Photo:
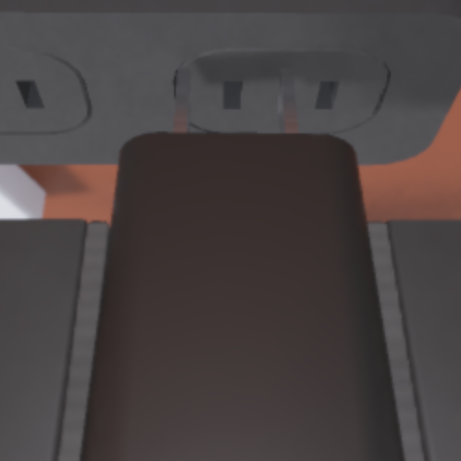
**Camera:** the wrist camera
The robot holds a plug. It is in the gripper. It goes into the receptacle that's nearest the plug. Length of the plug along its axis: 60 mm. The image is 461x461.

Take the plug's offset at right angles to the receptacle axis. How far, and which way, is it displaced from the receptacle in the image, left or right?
5.8 mm left
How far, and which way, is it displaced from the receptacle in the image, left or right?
5.8 mm left
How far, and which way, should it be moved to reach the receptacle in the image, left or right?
5.8 mm right
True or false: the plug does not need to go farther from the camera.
False
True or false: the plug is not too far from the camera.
True
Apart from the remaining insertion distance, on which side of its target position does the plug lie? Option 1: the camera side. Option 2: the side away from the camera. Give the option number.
1
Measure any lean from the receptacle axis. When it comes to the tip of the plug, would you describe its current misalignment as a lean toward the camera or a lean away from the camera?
Away
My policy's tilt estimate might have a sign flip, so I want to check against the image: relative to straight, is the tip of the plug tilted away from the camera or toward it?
The tip is tilted away from the camera.
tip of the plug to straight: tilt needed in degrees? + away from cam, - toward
-13°
